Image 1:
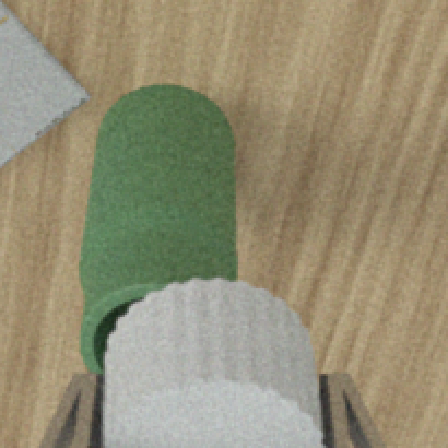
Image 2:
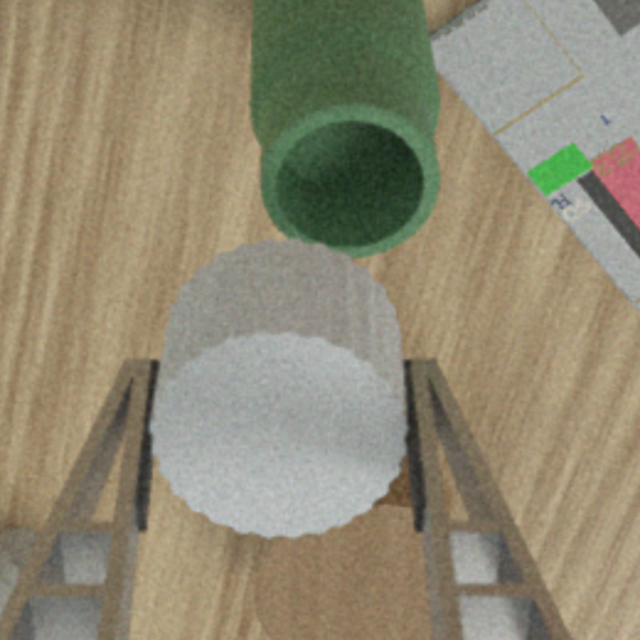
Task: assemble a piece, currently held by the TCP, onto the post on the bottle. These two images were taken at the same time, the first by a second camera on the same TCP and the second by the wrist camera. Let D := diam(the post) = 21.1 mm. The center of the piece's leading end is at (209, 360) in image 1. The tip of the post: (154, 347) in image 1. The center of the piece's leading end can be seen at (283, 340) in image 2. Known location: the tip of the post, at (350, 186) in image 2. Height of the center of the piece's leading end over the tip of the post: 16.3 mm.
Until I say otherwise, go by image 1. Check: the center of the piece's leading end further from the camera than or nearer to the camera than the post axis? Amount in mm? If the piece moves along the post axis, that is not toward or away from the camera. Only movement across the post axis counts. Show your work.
Image 1: leading end at (209, 360), post at (154, 347)
Image 2: leading end at (283, 340), post at (350, 186)
Let g be the gap along the axis, d the offset away from image 1's camera, and s the offset to the right in image 1
s ≈ 7.4 mm
In image 1 it looks 1.2 mm out along the axis: 0.6 g + 0.8 d - 0.03 s = 1.2
In image 2 it looks 16.5 mm out along the axis: 0.52 g - 0.85 d - 0.11 s = 16.5
Solving: g = 16.3 mm, d = -10.4 mm
Answer: Nearer, 10.4 mm

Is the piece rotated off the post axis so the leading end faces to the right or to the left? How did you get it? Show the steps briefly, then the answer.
Leading end at (209, 360)
10 mm back along its center line: (211, 414)
If it were straight, that would be at (209, 410)
The difference has a component of 2.7 px to the right
At about 8.31 px/mm, that's 2.7 / 8.31 = 0.3 mm
Its tail end leans asin(0.3 / 10) = 2° that way, so its leading end points to the left
Answer: Left

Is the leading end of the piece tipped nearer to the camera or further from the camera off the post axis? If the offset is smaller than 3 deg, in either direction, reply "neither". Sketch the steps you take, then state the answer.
If it were straight, the piece would be seen about 37° from end-on
It's seen about 41° from end-on
Its tail end leans 41 - 37 = 4° further from the camera, so its leading end points nearer to the camera
Answer: Nearer
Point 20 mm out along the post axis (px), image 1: (148, 440)
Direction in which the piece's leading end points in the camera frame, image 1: [-0.03, -0.64, 0.76]
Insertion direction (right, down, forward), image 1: [0.00, -0.59, 0.81]
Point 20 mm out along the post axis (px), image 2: (357, 285)
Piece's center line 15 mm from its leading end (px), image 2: (279, 420)
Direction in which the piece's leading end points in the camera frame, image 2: [0.03, -0.54, 0.84]
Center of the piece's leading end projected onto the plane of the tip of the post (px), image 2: (283, 258)
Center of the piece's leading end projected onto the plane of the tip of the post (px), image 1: (209, 287)

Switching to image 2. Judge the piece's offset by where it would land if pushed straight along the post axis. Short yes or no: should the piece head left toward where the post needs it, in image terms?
No

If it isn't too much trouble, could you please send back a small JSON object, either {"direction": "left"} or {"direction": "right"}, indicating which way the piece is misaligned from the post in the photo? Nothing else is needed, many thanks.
{"direction": "left"}
